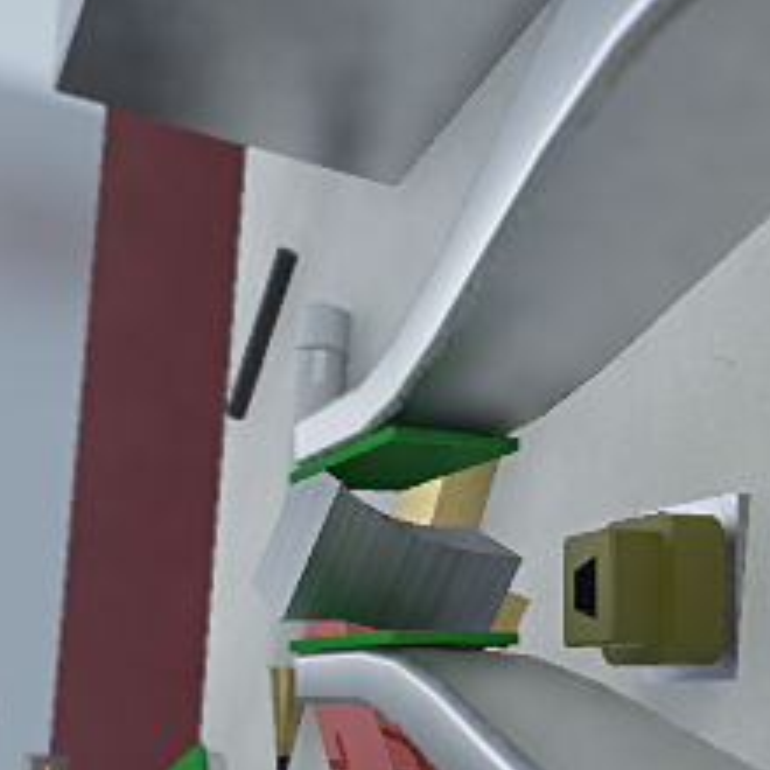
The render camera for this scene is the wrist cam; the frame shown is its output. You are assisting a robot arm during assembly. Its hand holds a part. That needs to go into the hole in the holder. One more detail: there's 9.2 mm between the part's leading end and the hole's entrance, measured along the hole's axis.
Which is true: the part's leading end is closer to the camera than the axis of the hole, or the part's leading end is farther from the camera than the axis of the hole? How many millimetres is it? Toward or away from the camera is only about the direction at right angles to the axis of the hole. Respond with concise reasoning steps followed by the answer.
Tip at (512, 621), hole at (585, 588)
Gap along the axis ≈ 9.2 mm
Pushed straight in, it lands at (585, 623)
Its miss has a component of 2.0 px closer to the camera
Scale that way ≈ 5.24 px/mm
Offset = 2.0 / 5.24 = 0.4 mm
So: closer, 0.4 mm

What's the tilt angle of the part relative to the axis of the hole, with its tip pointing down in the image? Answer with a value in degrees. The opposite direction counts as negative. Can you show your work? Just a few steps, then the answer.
Tip at (512, 621)
20 mm back along its center line: (346, 556)
If it were straight, that would be at (337, 616)
The difference has a component of 59.7 px up in the image
At about 10.13 px/mm, that's 59.7 / 10.13 = 5.9 mm
Its tail end leans asin(5.9 / 20) = 17° that way, so its tip points down in the image
So: 17

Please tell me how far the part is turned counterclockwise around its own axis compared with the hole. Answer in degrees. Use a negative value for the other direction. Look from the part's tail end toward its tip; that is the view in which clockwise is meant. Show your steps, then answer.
Across its tip, its midline runs from (500, 645) to (524, 595)
Matched to the hole, that would run from (505, 647) to (519, 594)
So it's rolled about 21° clockwise
So: -21
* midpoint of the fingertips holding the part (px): (344, 565)
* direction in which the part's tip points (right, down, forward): [0.87, 0.29, 0.39]
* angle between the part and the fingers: 89°
